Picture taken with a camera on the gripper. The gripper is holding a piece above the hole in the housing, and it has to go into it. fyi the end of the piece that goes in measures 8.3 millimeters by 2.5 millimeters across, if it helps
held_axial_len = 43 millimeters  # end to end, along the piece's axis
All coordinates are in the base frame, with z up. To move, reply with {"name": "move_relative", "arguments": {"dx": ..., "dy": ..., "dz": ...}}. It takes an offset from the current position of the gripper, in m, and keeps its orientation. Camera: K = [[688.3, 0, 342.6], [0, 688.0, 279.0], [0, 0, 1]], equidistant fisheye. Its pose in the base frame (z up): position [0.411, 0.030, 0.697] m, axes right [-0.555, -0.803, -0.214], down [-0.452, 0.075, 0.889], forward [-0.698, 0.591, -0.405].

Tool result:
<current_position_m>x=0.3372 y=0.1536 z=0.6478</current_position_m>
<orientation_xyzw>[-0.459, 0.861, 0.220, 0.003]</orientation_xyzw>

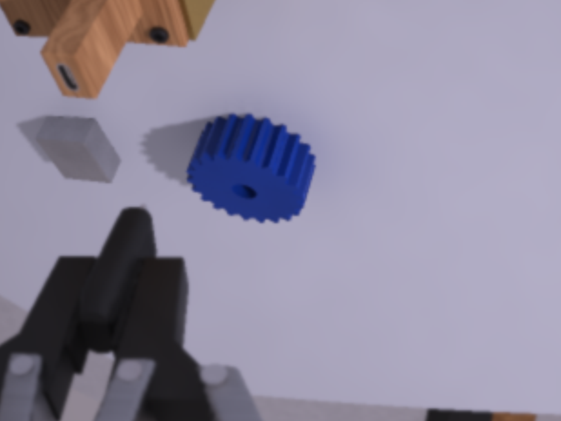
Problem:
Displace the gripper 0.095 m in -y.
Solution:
{"name": "move_relative", "arguments": {"dx": 0.0000, "dy": -0.0950, "dz": 0.0000}}
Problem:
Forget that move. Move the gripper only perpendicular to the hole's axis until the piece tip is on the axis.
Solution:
{"name": "move_relative", "arguments": {"dx": 0.0372, "dy": -0.0077, "dz": 0.0000}}
